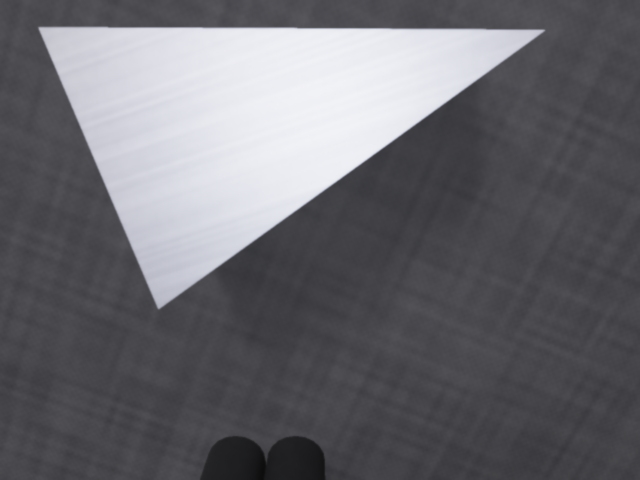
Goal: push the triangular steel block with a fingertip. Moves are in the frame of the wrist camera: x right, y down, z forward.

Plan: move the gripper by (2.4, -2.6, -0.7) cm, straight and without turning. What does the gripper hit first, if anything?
Nothing
